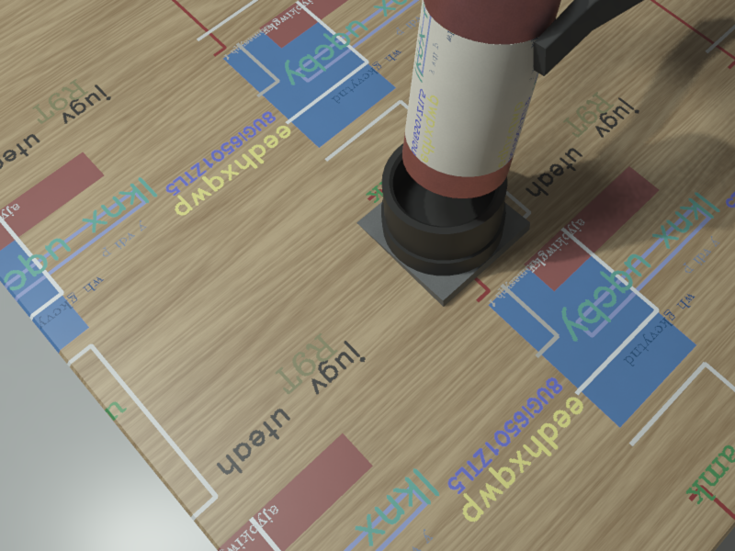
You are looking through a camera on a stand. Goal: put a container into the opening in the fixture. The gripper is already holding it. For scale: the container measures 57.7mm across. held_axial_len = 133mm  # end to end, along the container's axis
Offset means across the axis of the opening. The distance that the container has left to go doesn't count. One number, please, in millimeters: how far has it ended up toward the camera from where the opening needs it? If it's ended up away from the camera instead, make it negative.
+3 mm

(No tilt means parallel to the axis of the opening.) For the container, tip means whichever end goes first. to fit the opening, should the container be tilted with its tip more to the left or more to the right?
right

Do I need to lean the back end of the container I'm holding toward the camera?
Yes.

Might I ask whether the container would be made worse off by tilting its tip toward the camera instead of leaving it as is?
Yes

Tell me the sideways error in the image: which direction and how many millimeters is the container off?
Right, 6 mm
